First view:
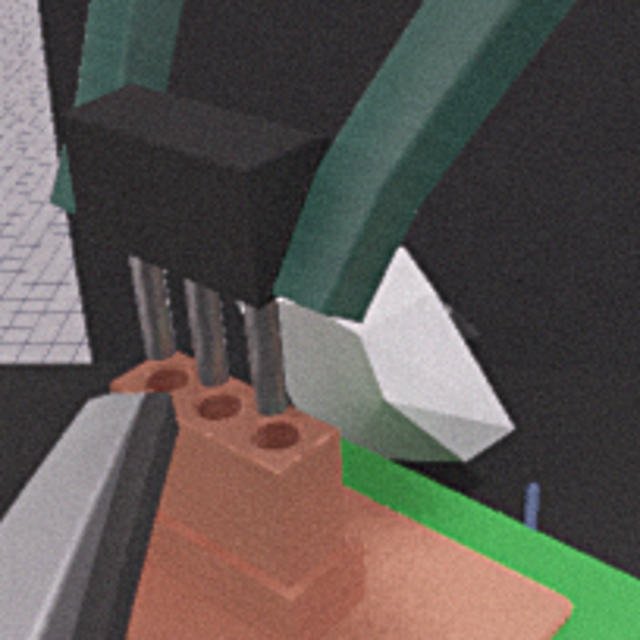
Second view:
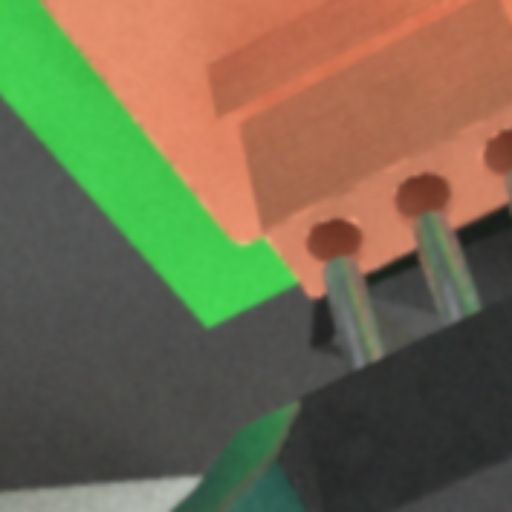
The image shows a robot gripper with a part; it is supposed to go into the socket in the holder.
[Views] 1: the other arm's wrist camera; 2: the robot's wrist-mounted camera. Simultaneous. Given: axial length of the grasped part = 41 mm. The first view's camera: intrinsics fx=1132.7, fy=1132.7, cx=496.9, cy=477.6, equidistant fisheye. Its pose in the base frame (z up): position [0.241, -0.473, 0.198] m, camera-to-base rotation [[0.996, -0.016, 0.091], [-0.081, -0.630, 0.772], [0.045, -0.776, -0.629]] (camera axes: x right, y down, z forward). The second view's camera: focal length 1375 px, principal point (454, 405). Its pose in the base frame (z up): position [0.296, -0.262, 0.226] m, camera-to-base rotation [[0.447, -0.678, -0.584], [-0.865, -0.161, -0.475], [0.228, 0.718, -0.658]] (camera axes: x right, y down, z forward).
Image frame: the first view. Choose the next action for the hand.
It's lined up and straight, so slide it straight in.
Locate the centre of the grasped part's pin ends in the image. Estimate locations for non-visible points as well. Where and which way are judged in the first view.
(214, 378)
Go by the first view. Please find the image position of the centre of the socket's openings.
(219, 403)
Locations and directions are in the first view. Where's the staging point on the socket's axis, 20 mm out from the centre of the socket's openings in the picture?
(206, 288)
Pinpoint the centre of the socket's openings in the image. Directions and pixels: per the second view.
(423, 200)
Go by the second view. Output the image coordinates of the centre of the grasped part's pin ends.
(430, 226)
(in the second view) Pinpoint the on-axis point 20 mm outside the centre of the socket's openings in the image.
(462, 312)
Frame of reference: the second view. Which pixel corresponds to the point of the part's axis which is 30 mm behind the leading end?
(496, 412)
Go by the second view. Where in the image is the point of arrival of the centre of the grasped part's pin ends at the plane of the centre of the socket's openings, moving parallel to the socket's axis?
(422, 202)
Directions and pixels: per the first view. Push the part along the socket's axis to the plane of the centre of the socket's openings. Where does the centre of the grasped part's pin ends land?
(217, 403)
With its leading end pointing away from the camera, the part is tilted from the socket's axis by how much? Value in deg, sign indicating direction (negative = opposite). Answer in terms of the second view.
-1
